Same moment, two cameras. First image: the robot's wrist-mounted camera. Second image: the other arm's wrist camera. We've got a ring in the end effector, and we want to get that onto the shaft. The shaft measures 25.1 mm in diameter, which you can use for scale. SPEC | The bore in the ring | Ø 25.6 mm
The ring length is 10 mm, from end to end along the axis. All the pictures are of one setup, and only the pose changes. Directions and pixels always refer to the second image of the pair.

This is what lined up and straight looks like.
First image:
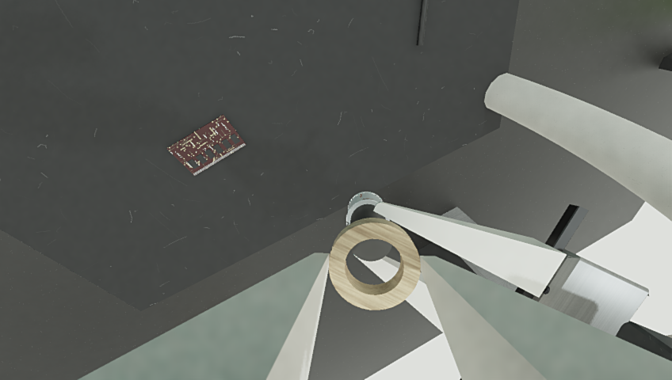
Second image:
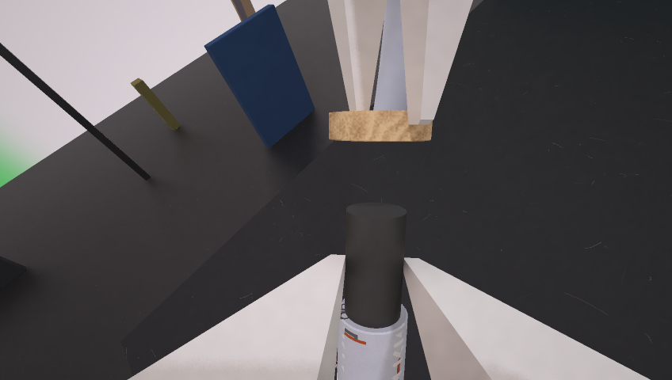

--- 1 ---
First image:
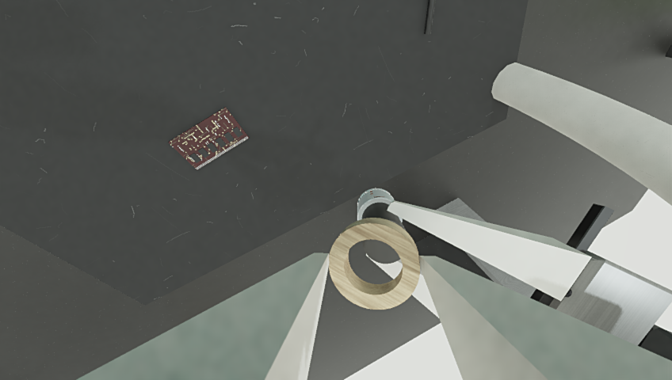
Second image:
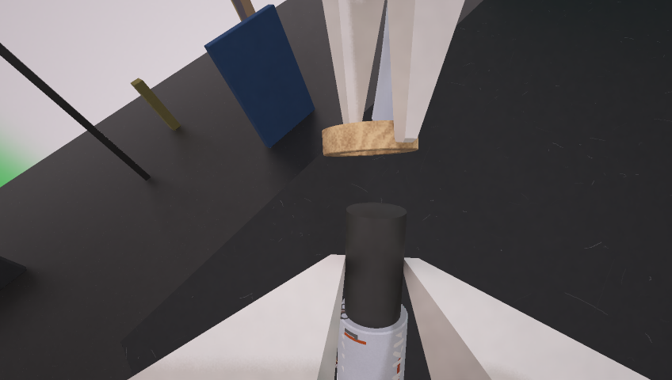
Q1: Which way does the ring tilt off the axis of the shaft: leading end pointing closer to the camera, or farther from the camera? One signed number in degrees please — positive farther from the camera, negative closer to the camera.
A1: -8
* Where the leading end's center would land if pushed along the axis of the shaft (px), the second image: [368, 205]
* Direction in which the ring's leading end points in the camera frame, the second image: [0.05, 1.00, 0.07]

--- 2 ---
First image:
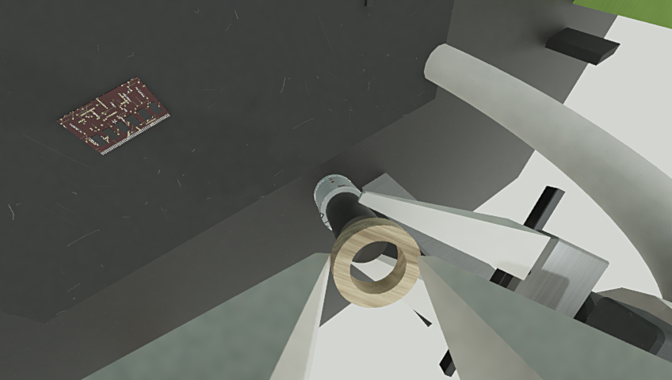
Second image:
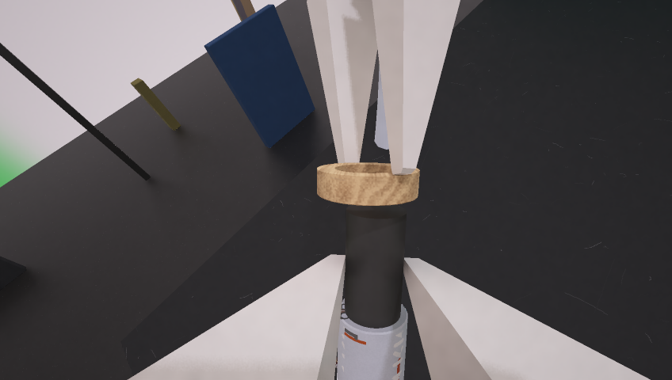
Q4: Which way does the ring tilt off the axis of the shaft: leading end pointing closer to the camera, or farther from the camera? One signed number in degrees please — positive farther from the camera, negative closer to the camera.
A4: 0
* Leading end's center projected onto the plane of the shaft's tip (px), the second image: [366, 212]
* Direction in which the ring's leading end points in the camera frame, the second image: [0.00, 0.98, 0.22]
